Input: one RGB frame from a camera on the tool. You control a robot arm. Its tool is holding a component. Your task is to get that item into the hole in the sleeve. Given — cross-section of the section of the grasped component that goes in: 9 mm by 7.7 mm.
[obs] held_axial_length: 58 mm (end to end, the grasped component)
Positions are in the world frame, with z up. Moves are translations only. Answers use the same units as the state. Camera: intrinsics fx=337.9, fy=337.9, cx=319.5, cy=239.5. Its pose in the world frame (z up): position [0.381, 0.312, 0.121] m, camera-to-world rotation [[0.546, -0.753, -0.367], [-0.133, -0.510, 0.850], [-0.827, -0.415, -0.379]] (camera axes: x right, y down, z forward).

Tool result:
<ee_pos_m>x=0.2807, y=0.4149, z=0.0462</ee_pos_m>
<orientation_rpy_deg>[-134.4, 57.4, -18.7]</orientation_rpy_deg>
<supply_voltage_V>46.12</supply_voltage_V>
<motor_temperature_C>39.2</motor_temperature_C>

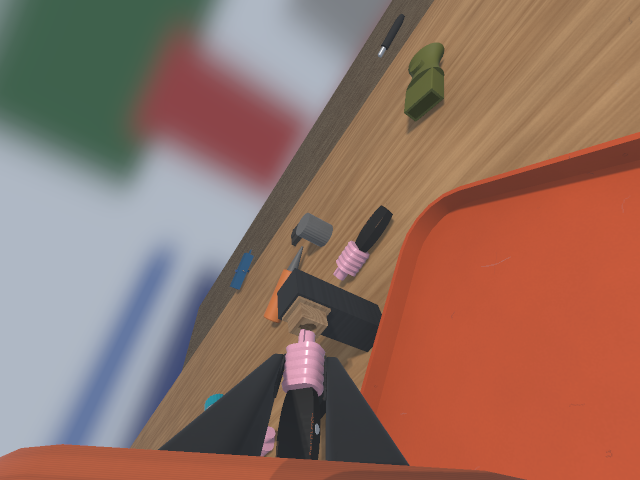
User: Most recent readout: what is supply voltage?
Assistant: 46.12 V
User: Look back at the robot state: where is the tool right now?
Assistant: x=0.2807, y=0.4149, z=0.0462
